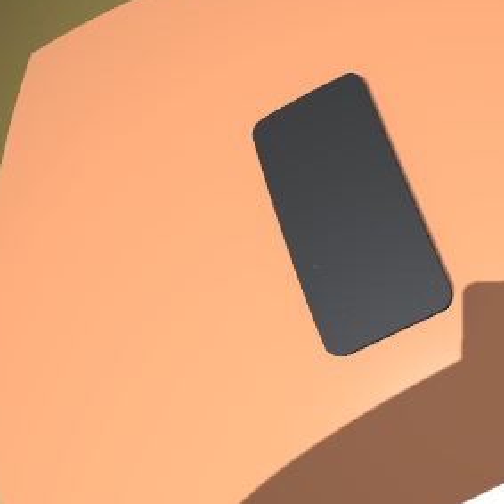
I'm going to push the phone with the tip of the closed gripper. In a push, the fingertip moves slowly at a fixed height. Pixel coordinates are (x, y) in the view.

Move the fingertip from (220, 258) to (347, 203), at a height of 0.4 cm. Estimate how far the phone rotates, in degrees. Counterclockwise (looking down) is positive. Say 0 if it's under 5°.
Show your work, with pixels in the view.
In the view, it goes mostly right.
The center of mass is at (342, 205).
The push's line passes through the center of mass.
Pushing right, through the center of mass, slides it with almost no turn.
Answer: 0
